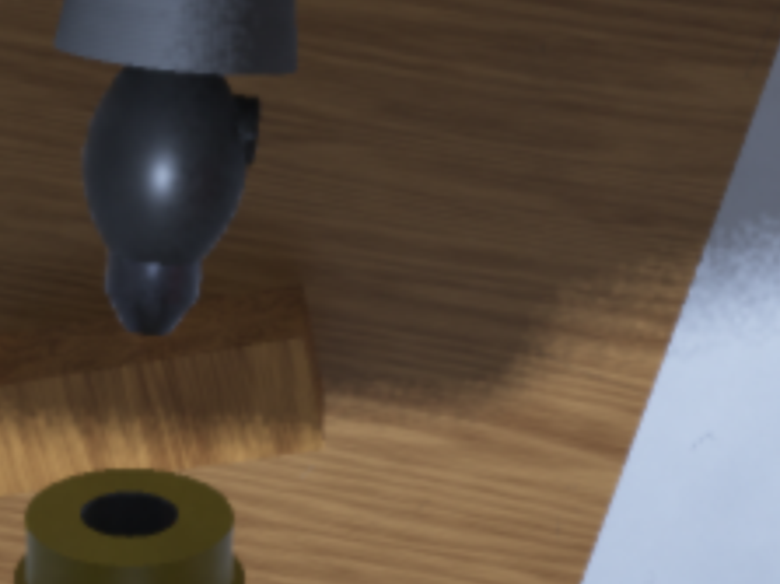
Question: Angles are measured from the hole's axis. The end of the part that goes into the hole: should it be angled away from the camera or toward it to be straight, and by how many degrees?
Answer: Away from the camera, 3.2°

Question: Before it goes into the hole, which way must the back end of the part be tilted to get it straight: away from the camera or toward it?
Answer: The back end must be tilted 3.2° toward the camera.

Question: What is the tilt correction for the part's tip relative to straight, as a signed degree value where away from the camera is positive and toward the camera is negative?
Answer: +3.2°

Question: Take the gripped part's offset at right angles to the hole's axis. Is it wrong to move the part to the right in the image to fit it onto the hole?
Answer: Yes

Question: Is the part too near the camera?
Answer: No

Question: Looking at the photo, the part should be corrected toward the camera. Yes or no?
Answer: Yes

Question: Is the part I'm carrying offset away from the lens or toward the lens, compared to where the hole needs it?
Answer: It's offset away from the lens.

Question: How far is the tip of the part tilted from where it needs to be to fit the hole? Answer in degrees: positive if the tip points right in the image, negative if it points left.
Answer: -5.4°

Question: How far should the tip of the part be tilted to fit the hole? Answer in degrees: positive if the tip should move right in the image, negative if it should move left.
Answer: +5.4°
